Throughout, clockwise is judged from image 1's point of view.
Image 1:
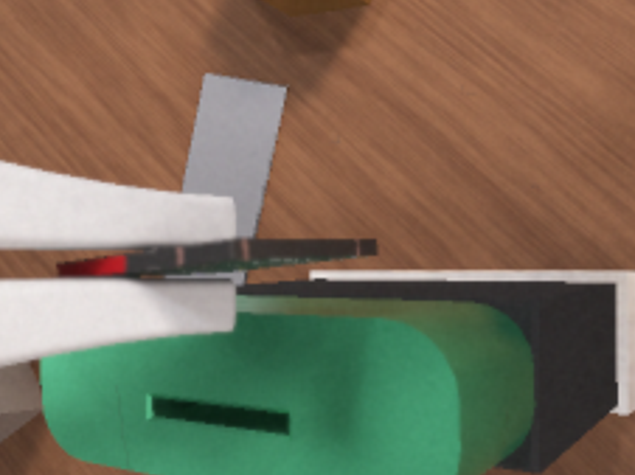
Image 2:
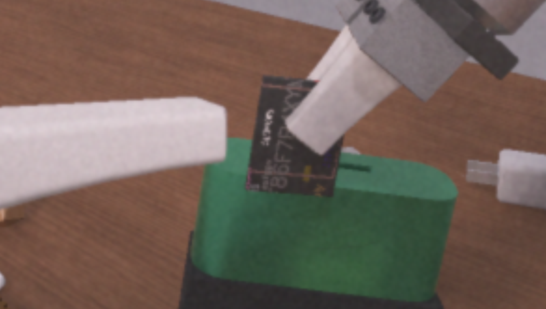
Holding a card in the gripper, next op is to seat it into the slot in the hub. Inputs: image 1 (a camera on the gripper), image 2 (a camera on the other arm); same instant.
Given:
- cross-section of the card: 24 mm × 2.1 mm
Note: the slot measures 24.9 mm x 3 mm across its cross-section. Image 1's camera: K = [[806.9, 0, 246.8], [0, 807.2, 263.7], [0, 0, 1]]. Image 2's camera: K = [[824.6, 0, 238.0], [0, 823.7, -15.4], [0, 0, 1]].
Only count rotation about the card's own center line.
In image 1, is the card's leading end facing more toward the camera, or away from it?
Away

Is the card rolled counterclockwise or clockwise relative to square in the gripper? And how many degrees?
6 degrees counterclockwise

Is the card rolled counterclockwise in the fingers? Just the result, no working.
Yes
